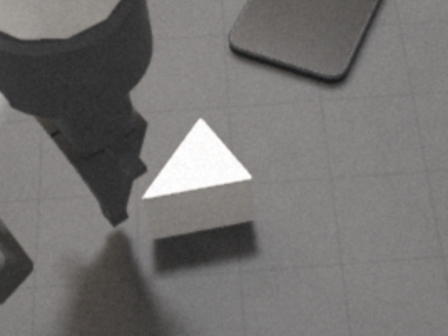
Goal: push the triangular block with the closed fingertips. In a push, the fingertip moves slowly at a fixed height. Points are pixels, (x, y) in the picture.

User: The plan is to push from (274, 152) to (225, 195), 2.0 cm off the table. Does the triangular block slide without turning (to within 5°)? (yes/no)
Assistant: no
